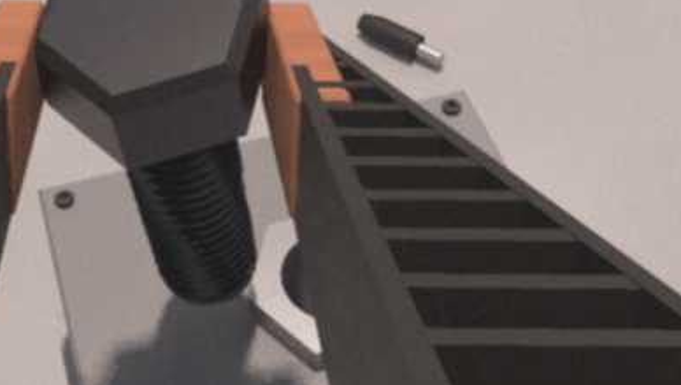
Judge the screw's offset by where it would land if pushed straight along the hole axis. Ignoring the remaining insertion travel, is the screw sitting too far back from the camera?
No.
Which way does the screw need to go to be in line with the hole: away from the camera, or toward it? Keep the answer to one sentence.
It needs to go away from the camera.
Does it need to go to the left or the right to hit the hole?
right
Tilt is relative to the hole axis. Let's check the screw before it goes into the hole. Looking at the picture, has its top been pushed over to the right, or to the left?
Left
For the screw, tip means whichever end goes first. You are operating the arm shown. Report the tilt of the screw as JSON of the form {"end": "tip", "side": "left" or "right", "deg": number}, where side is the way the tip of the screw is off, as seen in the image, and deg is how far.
{"end": "tip", "side": "right", "deg": 4}
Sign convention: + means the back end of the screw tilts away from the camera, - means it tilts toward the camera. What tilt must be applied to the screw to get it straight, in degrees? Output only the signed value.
+7
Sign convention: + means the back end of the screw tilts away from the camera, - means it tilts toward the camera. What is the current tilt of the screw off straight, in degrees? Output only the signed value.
-7
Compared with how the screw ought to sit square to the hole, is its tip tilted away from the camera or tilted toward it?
Away from the camera
